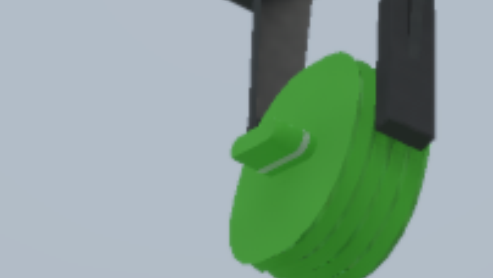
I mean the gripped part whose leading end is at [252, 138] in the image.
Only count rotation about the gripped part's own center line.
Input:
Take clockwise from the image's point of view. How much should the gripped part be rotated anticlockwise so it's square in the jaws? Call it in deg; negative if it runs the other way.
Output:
+17
